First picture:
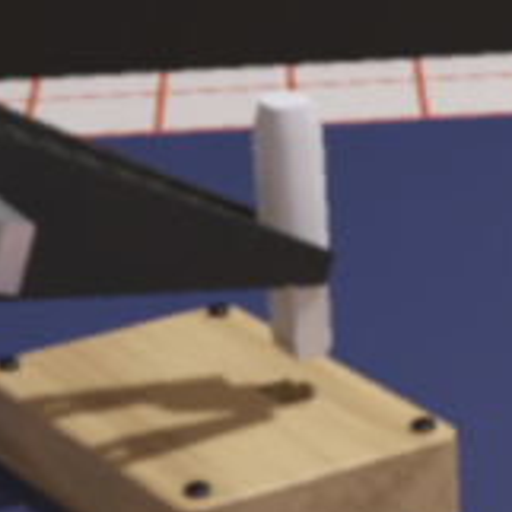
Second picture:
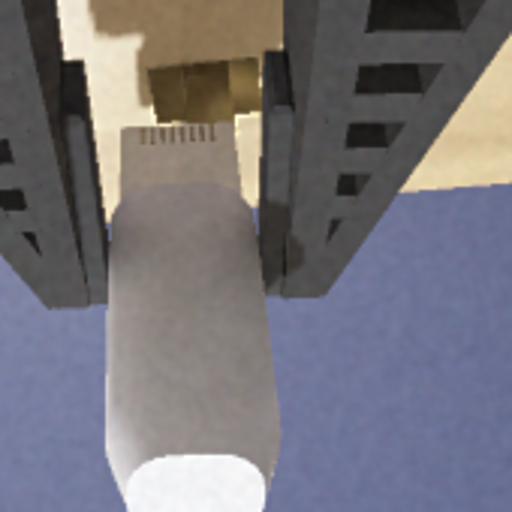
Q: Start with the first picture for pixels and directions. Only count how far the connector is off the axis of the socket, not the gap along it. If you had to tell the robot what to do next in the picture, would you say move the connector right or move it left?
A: I'd say move it left.

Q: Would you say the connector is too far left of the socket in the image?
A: No

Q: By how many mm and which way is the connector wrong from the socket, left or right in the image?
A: 3.1 mm right

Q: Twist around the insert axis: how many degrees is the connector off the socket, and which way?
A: 5°, clockwise

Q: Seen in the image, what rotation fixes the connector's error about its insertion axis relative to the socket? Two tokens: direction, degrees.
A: anticlockwise 5

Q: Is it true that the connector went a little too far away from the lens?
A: No

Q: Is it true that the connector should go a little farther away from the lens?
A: Yes

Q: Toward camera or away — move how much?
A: 2.3 mm away from the camera.
